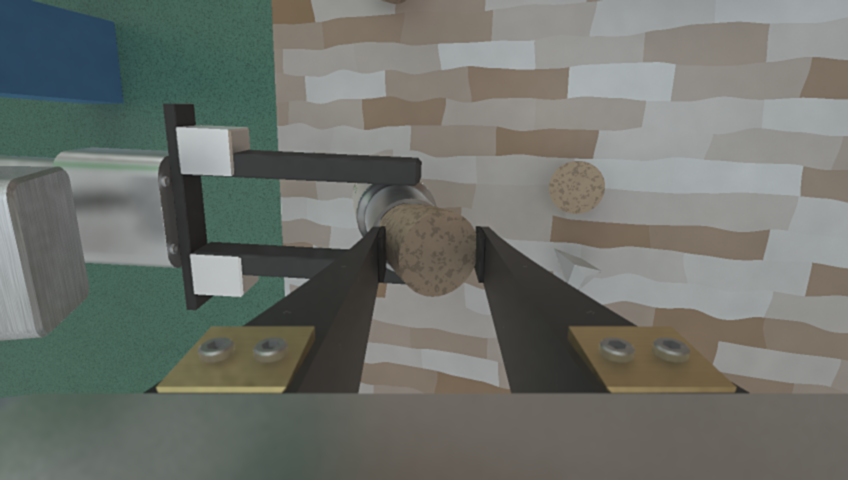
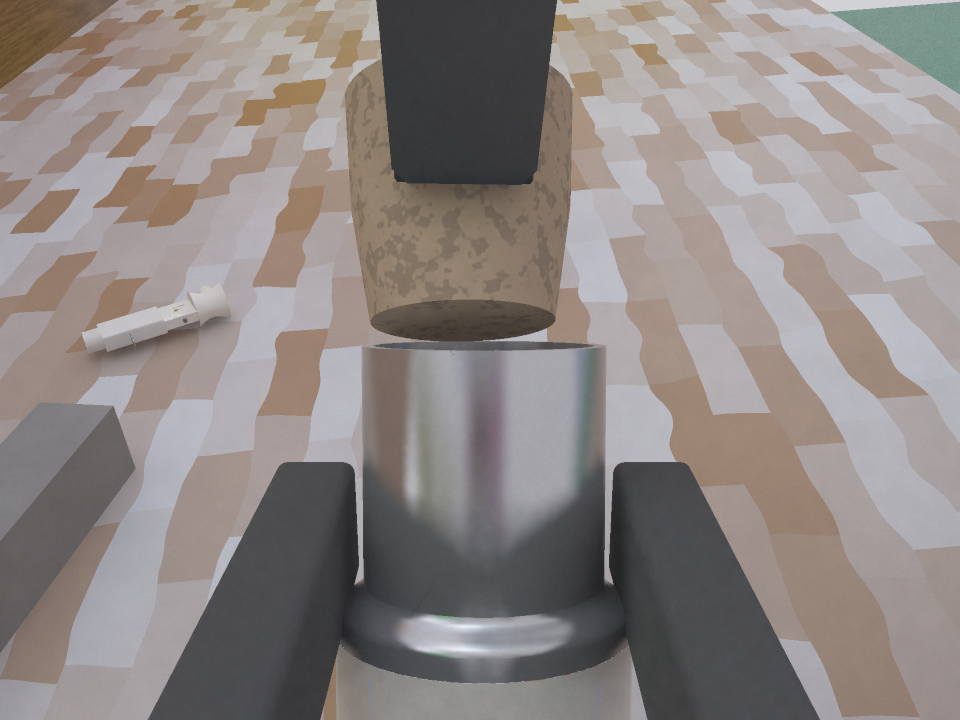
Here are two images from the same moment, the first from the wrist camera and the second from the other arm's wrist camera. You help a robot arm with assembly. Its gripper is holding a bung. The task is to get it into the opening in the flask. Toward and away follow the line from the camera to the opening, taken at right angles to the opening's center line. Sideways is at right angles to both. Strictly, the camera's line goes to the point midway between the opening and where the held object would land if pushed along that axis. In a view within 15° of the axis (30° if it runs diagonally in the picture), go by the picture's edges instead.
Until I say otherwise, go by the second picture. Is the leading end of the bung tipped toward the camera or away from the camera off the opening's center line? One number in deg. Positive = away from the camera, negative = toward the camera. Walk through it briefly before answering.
If it were straight, the bung would be seen about 89° from end-on
It's seen about 103° from end-on
Its back end leans 103 - 89 = 14° away from the camera, so its leading end points toward the camera
Answer: -14

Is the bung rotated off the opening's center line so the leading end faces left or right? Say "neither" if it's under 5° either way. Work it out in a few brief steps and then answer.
Leading end at (463, 322)
10 mm back along its center line: (461, 254)
If it were straight, that would be at (462, 251)
The difference has a component of 1.3 px left
At about 7.05 px/mm, that's 1.3 / 7.05 = 0.2 mm
Its back end leans asin(0.2 / 10) = 1° that way, so its leading end points right
Answer: neither

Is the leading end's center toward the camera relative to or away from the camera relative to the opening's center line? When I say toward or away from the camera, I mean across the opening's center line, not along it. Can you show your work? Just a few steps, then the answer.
The second picture: leading end at (463, 322), opening at (483, 345)
The first picture: leading end at (405, 232), opening at (409, 237)
Let g be the gap along the axis, d the offset away from the second picture's camera, and s the offset to the right in the second picture
s ≈ -3.0 mm
In the second picture it looks 3.2 mm out along the axis: 1.0 g + 0.04 d = 3.2
In the first picture it looks -0.7 mm across the axis (right is positive): 0.87 d - 0.5 s = -0.7
Solving: g = 3.3 mm, d = -2.5 mm
Answer: Toward

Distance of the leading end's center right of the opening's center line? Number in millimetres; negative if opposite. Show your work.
Leading end at (463, 322), opening at (483, 345)
Gap along the axis ≈ 3.3 mm
Pushed straight in, it lands at (463, 345)
Its miss has a component of 20.8 px left
Scale that way ≈ 7.0 px/mm
Offset = 20.8 / 7.0 = 3.0 mm
Answer: -3.0
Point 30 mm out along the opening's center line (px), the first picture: (422, 259)
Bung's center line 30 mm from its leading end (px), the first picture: (436, 252)
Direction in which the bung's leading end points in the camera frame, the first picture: [-0.43, -0.25, 0.87]
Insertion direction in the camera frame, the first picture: [-0.19, -0.28, 0.94]
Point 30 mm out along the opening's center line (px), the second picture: (483, 134)
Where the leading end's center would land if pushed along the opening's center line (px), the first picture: (404, 230)

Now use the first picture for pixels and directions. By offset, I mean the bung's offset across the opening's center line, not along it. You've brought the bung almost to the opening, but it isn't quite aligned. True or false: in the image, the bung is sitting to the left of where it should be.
True

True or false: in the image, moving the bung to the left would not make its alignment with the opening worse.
False
